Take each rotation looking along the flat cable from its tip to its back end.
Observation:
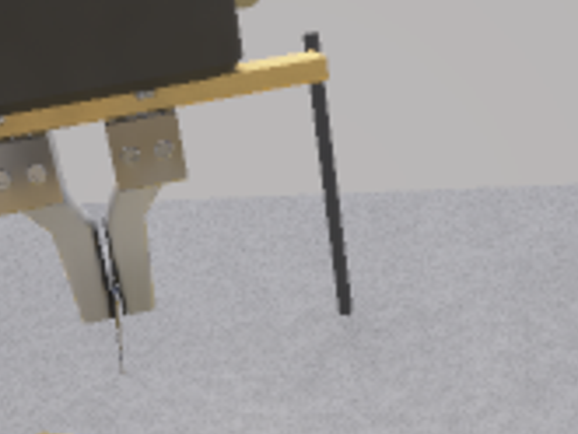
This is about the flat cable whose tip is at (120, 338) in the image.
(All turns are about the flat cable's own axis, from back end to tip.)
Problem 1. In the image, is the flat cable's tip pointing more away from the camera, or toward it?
toward
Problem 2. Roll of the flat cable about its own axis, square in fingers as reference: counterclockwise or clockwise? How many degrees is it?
7.9° clockwise
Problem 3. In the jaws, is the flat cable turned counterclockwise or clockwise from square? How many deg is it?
7.9° clockwise
